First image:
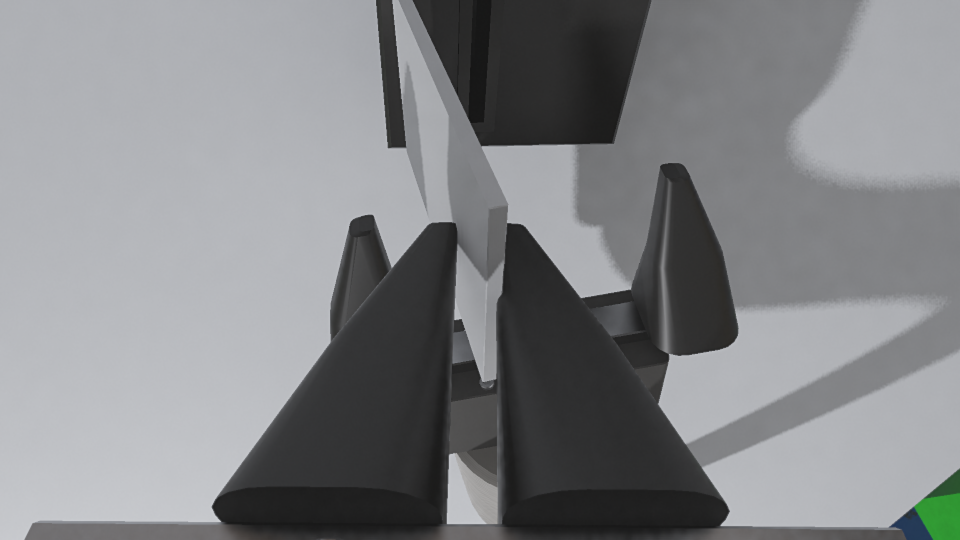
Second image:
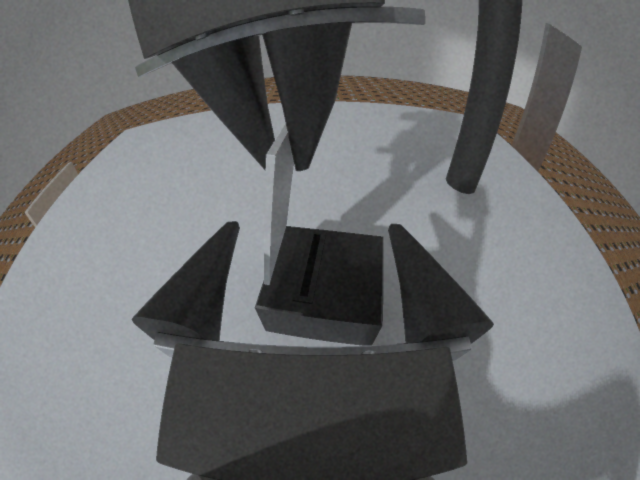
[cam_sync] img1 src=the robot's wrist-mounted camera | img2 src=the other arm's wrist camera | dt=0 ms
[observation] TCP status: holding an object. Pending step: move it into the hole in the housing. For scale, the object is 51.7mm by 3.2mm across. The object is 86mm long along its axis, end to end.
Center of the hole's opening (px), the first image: [480, 44]
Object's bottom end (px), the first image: [405, 76]
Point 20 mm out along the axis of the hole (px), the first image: [487, 80]
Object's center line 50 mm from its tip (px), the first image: [447, 187]
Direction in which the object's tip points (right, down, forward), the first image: [-0.28, -0.72, 0.64]
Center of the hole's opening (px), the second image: [311, 262]
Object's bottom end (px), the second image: [276, 251]
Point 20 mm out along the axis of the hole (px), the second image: [310, 242]
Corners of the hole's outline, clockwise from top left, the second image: [313, 233], [320, 234], [307, 296], [299, 295]
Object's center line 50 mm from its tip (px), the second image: [280, 191]
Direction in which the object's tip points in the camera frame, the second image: [-0.16, 0.64, 0.75]
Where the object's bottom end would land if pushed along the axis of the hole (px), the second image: [278, 262]
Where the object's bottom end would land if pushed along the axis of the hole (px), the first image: [404, 56]
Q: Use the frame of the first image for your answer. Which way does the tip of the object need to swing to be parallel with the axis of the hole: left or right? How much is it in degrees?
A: Right, 10 deg
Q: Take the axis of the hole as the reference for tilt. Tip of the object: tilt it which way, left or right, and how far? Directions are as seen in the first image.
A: 10° to the right
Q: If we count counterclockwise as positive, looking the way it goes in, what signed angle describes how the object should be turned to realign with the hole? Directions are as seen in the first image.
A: -2°
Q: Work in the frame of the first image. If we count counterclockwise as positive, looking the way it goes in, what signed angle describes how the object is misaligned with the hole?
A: 2°
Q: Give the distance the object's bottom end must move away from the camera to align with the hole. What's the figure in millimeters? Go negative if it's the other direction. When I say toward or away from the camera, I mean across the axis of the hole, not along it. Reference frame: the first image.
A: -0.8
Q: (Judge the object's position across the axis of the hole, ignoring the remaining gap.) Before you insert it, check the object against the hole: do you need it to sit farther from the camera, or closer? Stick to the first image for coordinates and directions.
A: Closer
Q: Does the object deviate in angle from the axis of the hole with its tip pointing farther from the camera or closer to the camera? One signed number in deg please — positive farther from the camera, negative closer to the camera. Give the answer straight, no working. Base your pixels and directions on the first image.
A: -1
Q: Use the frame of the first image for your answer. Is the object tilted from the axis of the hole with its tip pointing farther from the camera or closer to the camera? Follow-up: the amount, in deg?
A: Closer, 1 deg
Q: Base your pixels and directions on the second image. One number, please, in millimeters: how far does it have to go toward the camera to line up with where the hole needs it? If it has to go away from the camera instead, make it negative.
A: +3.7 mm
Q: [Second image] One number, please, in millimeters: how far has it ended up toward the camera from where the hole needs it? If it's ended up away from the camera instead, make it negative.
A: -3.7 mm
